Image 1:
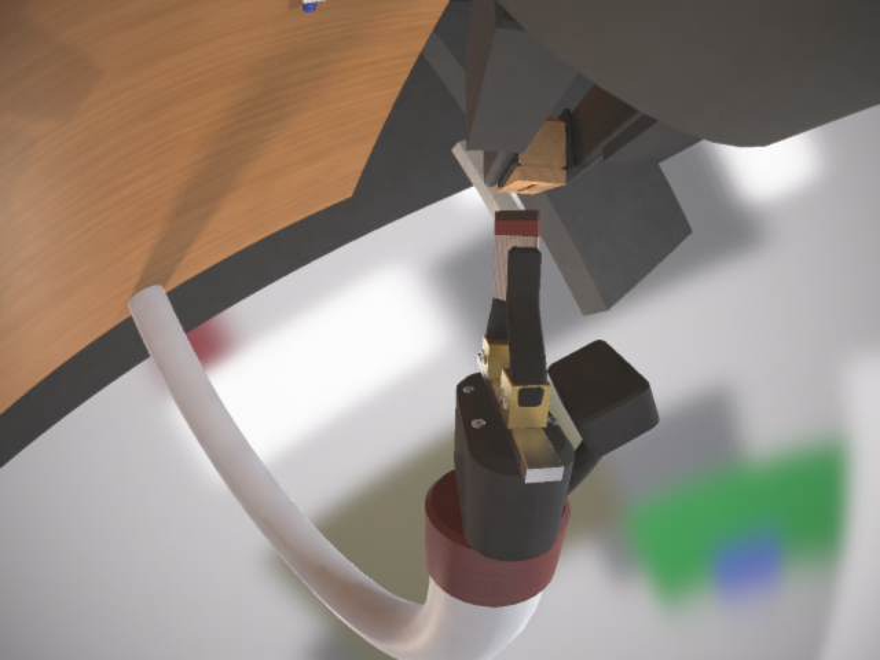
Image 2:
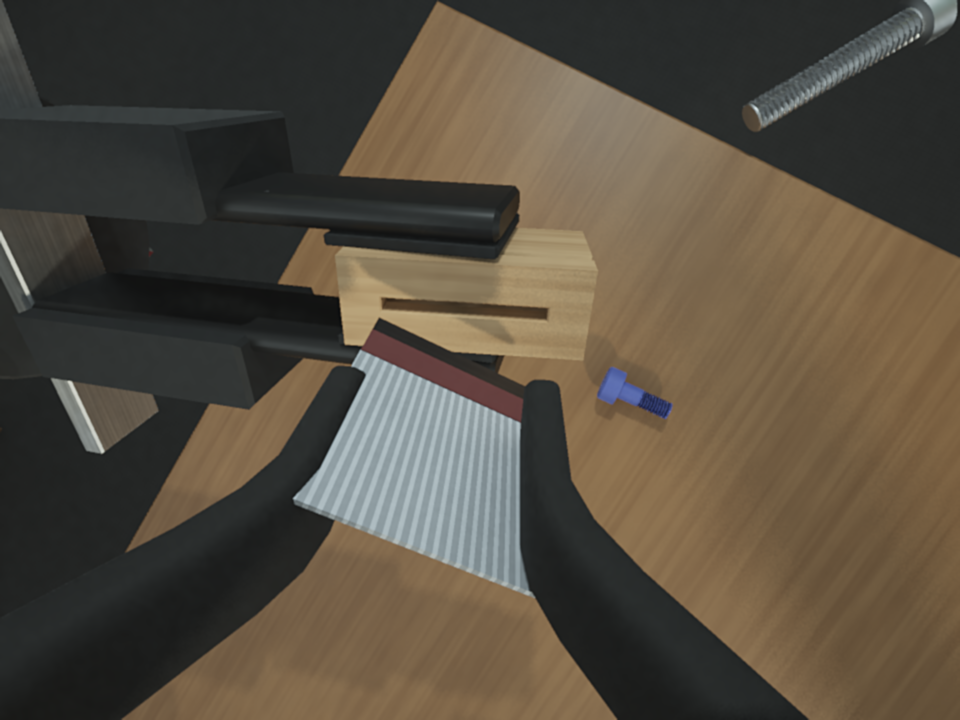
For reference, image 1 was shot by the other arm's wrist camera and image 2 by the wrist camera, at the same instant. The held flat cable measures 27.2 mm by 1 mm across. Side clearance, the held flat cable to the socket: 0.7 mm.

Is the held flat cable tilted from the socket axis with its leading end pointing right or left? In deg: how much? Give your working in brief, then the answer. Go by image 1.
Leading end at (516,210)
10 mm back along its center line: (515,235)
If it were straight, that would be at (515,235)
The difference has a component of 0.0 px left
At about 2.57 px/mm, that's 0.0 / 2.57 = 0.0 mm
Its rear end leans asin(0.0 / 10) = 0° that way
Final answer: 0°
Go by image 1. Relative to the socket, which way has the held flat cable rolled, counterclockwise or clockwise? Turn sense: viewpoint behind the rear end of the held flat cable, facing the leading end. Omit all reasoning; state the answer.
clockwise
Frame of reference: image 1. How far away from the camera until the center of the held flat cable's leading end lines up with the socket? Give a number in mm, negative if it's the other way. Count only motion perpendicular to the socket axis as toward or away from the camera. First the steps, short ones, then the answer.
Image 1: leading end at (516,210), socket at (526,188)
Image 2: leading end at (456,356), socket at (463,309)
Let g be the gap along the axis, d the offset away from image 1's camera, and s the offset to the right in image 1
s ≈ -3.9 mm
In image 1 it looks 8.7 mm out along the axis: 0.99 g + 0.11 d = 8.7
In image 2 it looks 0.5 mm across the axis (right is positive): 0.91 d - 0.41 s = 0.5
Solving: g = 8.9 mm, d = -1.2 mm
Final answer: 1.2
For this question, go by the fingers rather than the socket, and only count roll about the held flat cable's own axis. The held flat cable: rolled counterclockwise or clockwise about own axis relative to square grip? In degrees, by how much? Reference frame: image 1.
25° clockwise
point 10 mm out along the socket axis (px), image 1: (526,213)
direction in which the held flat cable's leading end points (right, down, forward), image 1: [0.01, -0.97, -0.25]
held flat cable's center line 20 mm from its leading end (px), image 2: (438,438)
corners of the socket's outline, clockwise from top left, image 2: (380,298), (548,308), (546,321), (381,311)
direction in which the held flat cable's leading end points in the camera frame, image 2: [0.07, -0.50, 0.86]
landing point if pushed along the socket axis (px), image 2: (462,331)
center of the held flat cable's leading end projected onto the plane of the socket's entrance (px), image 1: (516,187)
